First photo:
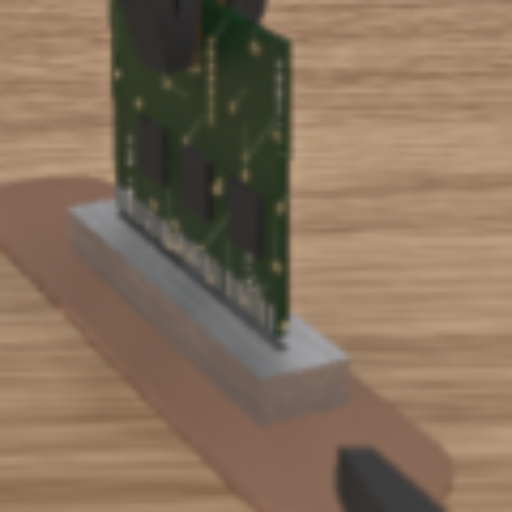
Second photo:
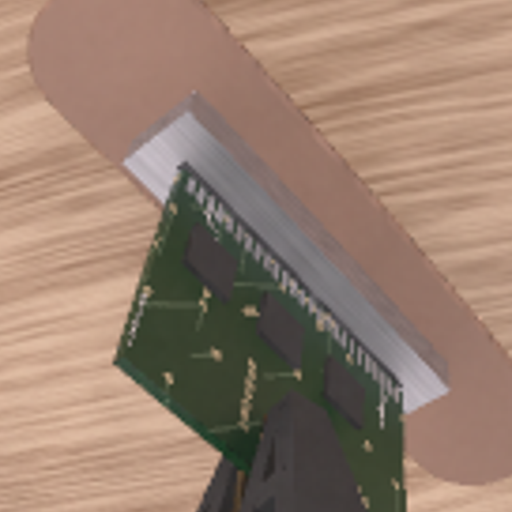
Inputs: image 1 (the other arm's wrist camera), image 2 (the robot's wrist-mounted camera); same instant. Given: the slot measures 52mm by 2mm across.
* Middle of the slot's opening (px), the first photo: (194, 275)
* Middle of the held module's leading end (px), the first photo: (194, 265)
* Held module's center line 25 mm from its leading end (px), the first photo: (192, 98)
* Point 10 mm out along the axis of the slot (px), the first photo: (194, 210)
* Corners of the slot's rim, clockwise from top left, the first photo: (115, 214), (126, 212), (290, 348), (276, 351)
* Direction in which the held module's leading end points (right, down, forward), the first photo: [0.04, 0.92, 0.39]
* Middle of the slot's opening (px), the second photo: (298, 284)
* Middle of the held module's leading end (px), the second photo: (298, 290)
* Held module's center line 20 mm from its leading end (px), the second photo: (288, 380)
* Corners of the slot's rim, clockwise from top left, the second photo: (176, 169), (187, 161), (403, 384), (393, 389)
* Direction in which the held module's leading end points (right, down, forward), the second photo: [0.00, -0.72, 0.70]
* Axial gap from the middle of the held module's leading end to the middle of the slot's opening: 1.5 mm
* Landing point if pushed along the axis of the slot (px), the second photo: (299, 284)
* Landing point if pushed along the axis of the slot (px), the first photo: (194, 275)

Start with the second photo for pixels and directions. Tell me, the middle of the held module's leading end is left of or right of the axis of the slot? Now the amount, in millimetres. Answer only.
Right, 0.1 mm

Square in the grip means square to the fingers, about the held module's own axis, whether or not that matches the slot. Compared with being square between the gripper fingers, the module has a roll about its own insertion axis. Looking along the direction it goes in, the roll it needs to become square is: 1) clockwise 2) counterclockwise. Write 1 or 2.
2

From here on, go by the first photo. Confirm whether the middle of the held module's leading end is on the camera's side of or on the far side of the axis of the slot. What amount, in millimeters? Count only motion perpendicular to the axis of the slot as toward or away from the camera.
0.0 mm
